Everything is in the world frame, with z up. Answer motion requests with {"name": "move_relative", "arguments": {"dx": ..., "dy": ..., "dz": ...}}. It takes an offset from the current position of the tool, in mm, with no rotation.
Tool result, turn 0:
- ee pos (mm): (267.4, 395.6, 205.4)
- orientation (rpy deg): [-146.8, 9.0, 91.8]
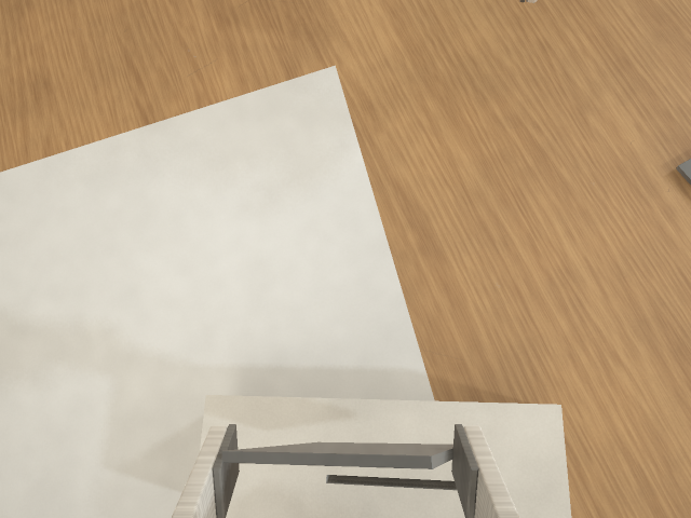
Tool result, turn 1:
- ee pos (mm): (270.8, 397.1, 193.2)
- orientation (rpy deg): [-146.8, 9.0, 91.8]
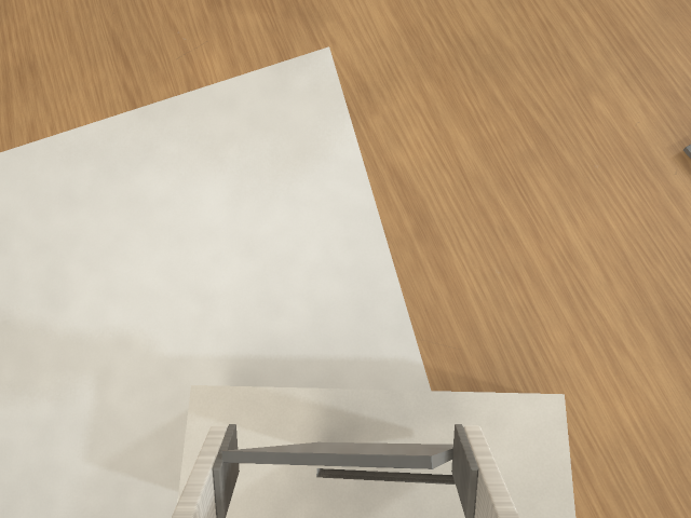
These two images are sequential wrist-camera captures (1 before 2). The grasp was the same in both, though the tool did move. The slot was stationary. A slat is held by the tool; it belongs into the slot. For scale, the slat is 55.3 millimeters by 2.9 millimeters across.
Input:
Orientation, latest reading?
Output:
[-146.8, 9.0, 91.8]
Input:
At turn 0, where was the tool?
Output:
(267.4, 395.6, 205.4)
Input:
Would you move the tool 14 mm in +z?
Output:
{"name": "move_relative", "arguments": {"dx": 0.0, "dy": 0.0, "dz": 14.0}}
